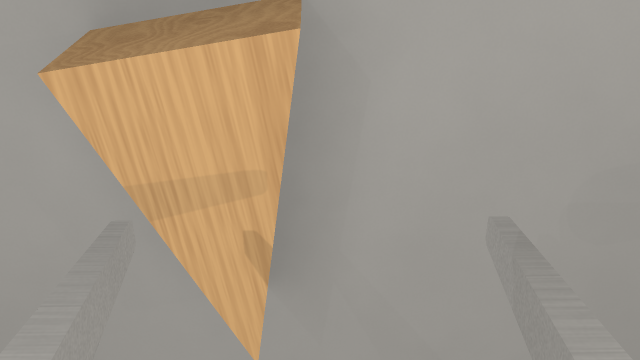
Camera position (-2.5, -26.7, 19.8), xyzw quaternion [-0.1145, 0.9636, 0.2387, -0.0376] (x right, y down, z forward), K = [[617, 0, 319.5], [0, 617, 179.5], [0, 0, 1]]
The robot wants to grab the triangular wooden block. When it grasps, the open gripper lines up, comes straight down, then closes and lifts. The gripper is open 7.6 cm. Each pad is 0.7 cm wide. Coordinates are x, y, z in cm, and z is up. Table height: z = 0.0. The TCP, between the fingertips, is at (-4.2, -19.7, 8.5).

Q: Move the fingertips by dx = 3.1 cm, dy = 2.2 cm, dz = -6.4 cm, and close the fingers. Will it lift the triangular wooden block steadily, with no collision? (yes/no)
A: yes

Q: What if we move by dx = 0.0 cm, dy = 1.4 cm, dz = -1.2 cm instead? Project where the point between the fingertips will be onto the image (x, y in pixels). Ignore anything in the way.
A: (297, 251)

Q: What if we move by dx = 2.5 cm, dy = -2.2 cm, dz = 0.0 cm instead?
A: (210, 113)

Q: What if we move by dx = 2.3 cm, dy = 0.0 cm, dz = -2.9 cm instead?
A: (220, 149)

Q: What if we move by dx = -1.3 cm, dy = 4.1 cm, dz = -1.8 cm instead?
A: (323, 325)

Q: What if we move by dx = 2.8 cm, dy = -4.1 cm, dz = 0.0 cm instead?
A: (213, 10)

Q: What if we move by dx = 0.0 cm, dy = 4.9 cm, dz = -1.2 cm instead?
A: (268, 357)

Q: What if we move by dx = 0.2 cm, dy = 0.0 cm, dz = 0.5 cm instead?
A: (300, 240)
